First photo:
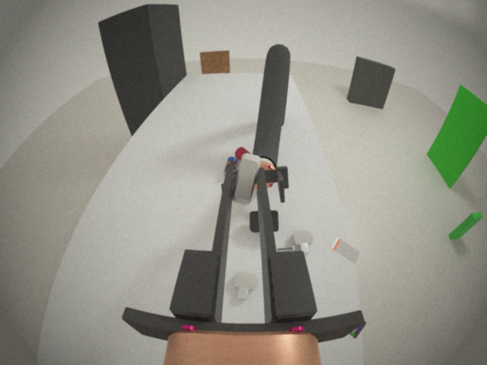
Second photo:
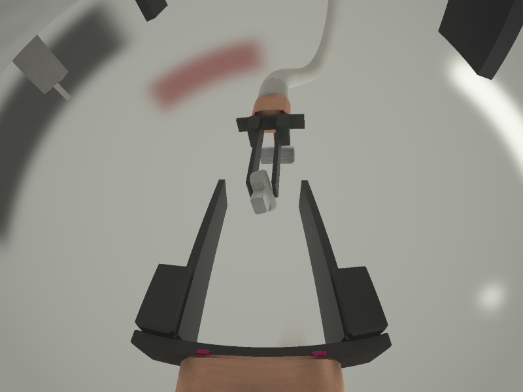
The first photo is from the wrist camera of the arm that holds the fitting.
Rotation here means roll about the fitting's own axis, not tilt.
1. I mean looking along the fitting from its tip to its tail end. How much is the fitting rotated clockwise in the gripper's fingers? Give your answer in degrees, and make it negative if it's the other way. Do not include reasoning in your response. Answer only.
-13
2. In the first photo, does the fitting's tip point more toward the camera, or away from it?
away
